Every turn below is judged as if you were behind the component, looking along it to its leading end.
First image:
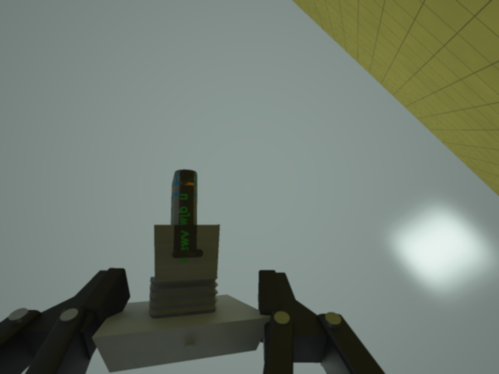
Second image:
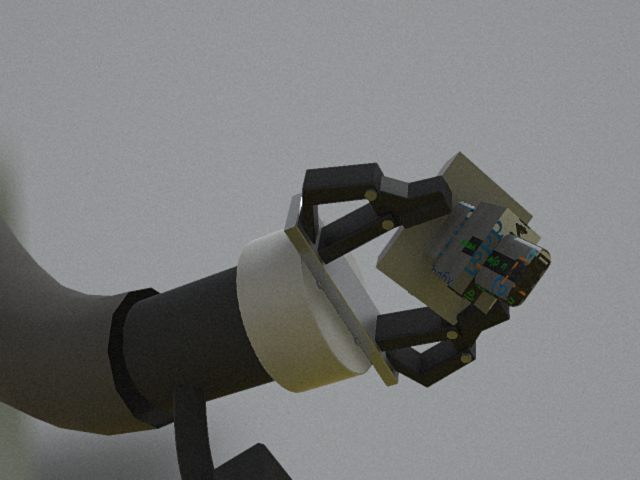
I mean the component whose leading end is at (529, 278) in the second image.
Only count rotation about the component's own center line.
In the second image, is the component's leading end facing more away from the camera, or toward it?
toward
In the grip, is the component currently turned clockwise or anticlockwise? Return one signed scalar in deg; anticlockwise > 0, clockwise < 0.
-18.2
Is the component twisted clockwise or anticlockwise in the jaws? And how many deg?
clockwise, 18.2°
